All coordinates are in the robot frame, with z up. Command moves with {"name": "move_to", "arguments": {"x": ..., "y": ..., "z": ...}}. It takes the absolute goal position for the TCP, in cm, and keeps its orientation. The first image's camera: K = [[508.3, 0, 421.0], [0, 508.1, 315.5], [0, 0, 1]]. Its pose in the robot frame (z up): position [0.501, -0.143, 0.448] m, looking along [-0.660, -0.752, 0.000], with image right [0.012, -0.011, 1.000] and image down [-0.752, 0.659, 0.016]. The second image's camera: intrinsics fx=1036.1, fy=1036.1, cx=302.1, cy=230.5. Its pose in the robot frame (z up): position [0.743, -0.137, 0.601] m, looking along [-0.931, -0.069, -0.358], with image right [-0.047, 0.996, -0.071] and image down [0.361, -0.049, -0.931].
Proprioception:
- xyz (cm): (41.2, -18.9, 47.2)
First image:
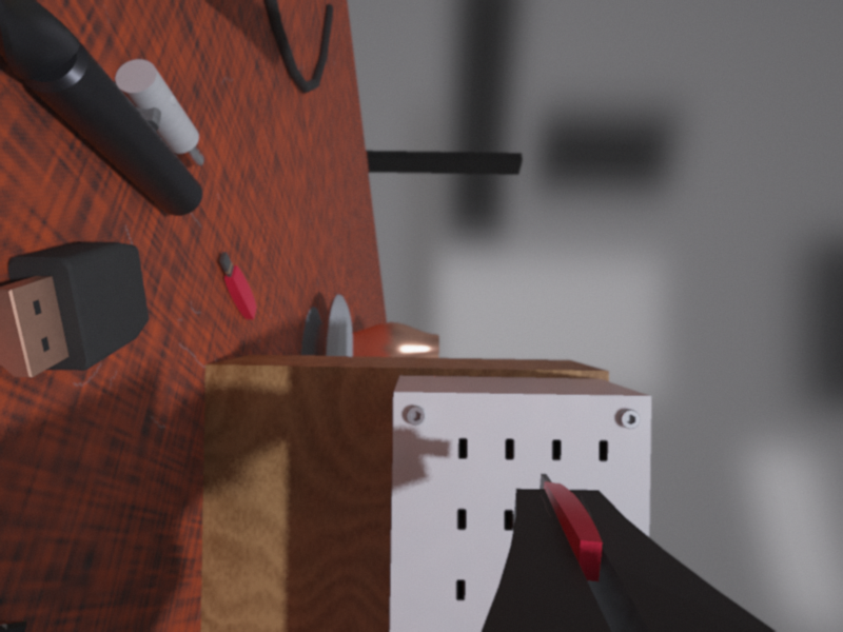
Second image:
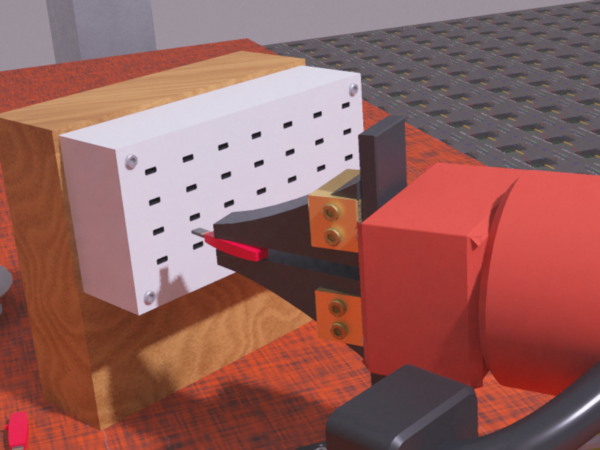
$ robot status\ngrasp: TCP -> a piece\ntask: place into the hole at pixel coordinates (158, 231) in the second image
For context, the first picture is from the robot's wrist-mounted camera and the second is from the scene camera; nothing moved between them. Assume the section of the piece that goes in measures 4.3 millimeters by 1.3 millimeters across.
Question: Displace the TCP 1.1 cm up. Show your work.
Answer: Now at (41.2, -18.9, 47.2)
Move by (0.0, 0.0, 1.1)
x: 41.2 + 0.0 = 41.2
y: -18.9 + 0.0 = -18.9
z: 47.2 + 1.1 = 48.3
Answer: {"name": "move_to", "arguments": {"x": 41.2, "y": -18.9, "z": 48.3}}
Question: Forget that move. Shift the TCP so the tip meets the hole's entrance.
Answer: {"name": "move_to", "arguments": {"x": 40.1, "y": -20.5, "z": 46.8}}
